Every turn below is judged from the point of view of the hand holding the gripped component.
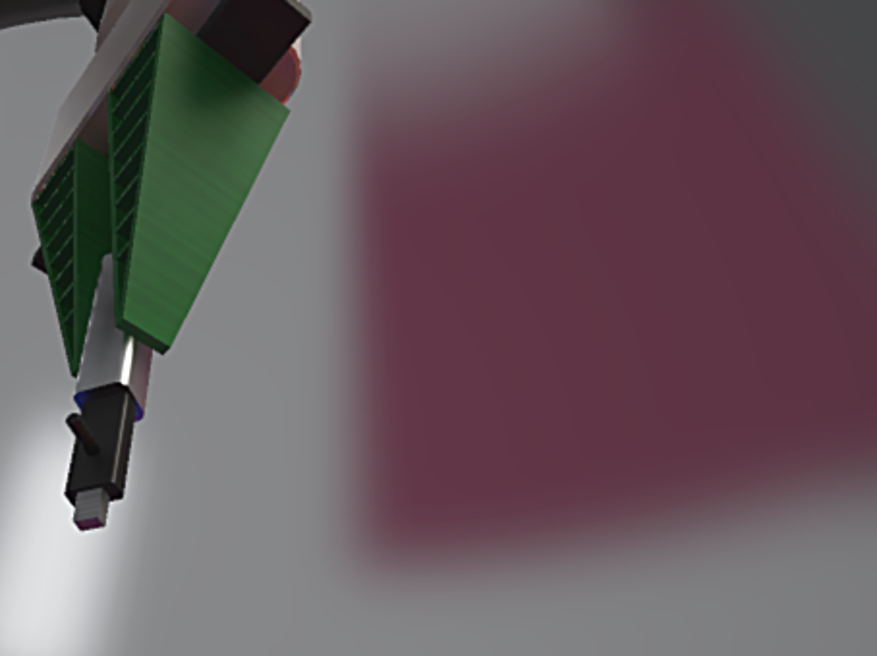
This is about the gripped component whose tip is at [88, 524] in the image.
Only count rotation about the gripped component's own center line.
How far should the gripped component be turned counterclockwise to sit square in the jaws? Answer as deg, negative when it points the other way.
-31
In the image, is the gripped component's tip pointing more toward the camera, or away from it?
toward
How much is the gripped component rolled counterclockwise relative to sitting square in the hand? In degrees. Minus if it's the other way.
31
